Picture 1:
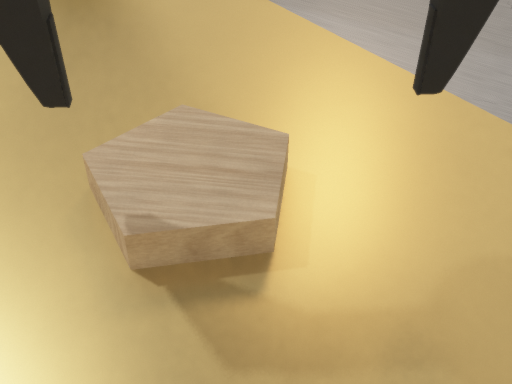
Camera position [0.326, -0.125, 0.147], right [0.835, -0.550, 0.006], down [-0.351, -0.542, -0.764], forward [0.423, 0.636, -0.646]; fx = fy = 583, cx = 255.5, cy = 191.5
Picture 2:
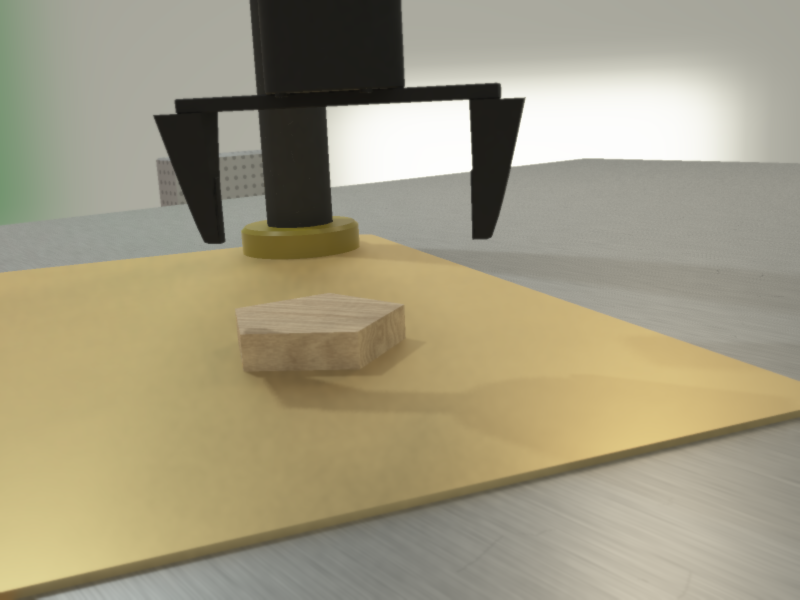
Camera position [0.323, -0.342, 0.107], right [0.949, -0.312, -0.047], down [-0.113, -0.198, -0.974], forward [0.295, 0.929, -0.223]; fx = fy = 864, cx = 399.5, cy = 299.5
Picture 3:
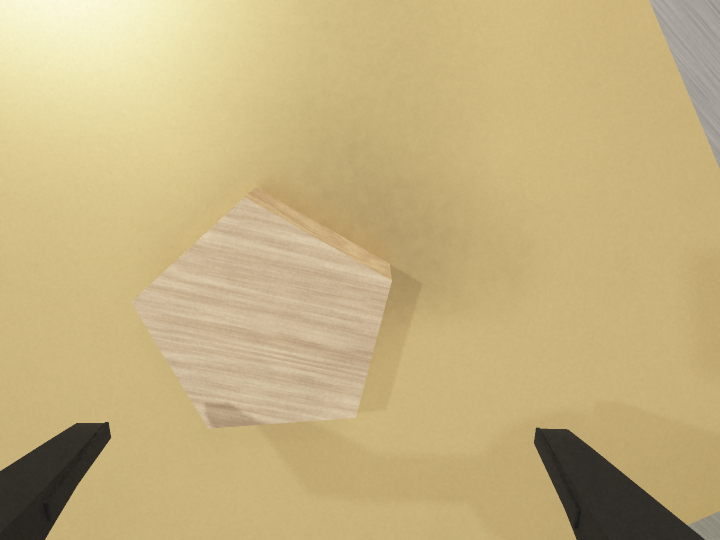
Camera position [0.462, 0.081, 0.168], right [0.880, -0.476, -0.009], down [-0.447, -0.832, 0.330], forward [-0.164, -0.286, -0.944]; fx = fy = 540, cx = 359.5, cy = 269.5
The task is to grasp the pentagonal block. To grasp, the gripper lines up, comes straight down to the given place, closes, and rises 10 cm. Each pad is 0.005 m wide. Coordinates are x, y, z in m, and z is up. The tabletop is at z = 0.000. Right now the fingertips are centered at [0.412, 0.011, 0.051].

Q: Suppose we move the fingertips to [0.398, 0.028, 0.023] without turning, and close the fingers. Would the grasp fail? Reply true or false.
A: true

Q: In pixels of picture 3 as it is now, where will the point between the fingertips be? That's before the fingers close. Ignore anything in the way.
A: [263, 351]
